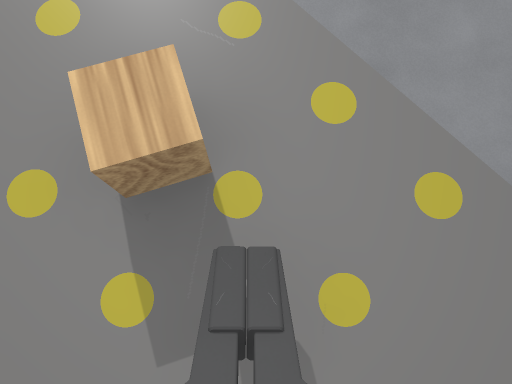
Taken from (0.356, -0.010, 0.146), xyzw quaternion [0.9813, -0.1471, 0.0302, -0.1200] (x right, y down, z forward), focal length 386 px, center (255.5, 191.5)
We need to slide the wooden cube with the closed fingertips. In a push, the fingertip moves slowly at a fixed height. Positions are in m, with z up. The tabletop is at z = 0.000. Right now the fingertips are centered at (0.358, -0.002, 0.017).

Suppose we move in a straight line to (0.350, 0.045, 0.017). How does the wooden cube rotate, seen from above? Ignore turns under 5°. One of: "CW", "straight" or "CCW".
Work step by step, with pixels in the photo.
The push goes from (246, 261) to (187, 141).
In the photo, it goes mostly up.
The center of mass is at (147, 127).
The push's line passes right of the center of mass.
Pushing up, right of the center of mass, turns it counterclockwise.
Answer: CCW

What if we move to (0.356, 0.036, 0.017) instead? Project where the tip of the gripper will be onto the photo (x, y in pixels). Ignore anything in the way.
(209, 158)

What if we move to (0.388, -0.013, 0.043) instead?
(364, 262)

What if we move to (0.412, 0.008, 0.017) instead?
(385, 189)

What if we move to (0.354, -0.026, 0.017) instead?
(255, 341)
